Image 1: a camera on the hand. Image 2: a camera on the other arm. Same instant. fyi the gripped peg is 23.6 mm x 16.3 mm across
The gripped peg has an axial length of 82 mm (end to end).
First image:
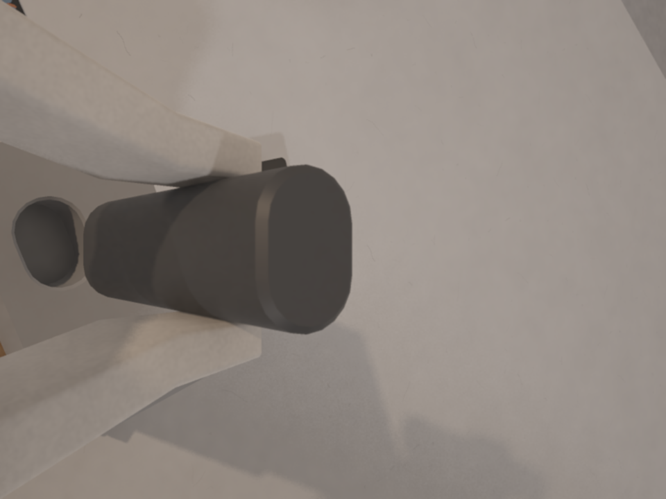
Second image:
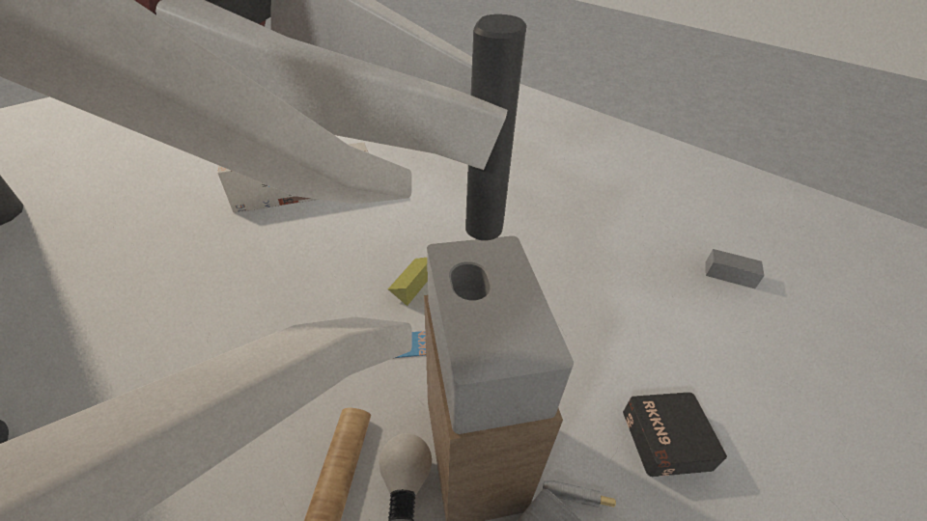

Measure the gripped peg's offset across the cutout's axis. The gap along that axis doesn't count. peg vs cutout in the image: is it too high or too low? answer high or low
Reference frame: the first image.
low
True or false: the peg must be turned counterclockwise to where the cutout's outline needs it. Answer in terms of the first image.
True
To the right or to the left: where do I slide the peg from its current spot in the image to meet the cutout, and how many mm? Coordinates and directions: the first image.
To the left, 5.0 mm
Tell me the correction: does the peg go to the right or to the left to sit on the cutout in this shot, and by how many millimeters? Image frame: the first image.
To the left, 5.0 millimeters
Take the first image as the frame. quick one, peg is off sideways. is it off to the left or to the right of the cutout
to the right
